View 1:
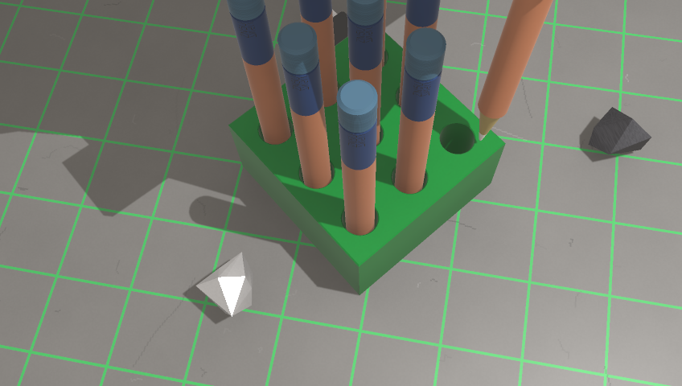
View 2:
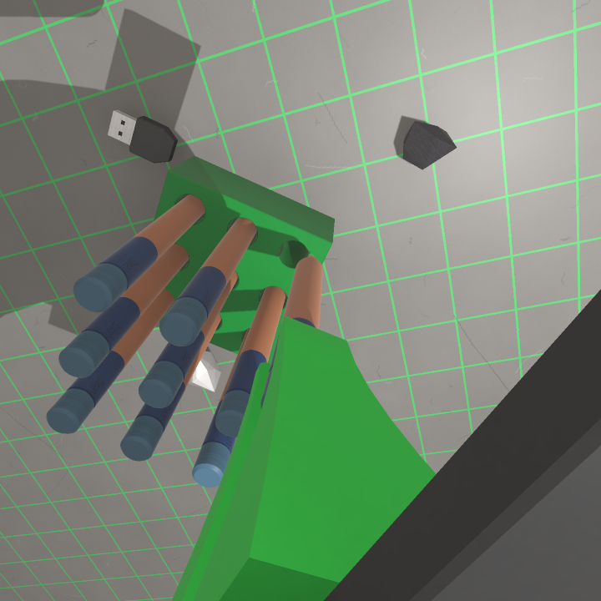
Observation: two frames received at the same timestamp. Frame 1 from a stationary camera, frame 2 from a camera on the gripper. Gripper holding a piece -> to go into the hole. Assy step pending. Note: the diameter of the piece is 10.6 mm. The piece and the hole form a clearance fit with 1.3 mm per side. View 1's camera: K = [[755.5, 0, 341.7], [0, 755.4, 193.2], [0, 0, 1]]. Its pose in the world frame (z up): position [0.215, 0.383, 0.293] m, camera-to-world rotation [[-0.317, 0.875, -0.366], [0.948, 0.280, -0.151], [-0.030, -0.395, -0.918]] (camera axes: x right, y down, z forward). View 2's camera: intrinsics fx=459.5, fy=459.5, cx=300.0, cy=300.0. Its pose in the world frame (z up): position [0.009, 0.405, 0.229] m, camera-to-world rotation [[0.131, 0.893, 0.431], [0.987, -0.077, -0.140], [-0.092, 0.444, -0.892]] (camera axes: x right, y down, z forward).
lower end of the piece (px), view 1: (480, 139)
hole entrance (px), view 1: (457, 137)
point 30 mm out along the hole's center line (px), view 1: (466, 97)
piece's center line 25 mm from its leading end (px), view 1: (495, 100)
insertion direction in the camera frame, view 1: [0.03, 0.39, 0.92]
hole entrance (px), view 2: (293, 254)
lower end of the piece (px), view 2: (311, 255)
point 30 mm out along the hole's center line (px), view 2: (285, 282)
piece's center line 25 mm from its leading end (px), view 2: (308, 272)
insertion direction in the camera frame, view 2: [0.09, -0.44, 0.89]
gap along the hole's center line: 3.4 mm
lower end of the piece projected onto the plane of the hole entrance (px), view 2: (312, 252)
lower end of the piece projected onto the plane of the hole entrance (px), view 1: (479, 143)
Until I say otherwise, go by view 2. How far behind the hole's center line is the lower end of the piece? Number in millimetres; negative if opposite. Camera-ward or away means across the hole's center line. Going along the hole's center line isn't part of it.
-3.2
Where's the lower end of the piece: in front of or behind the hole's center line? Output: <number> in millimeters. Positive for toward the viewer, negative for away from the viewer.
3.2
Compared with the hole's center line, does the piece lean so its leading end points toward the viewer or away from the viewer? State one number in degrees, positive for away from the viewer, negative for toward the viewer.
6
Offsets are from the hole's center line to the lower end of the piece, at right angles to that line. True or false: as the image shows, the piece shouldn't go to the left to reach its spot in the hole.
False
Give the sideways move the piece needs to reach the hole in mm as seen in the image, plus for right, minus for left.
-7.8 mm
